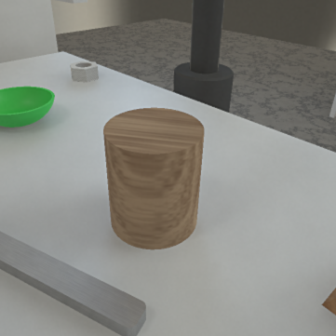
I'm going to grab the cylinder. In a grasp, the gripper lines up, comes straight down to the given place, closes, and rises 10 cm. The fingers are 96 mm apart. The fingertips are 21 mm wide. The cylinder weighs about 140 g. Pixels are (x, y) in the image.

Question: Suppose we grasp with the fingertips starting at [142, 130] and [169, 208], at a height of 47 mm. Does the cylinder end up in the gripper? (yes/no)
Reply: yes
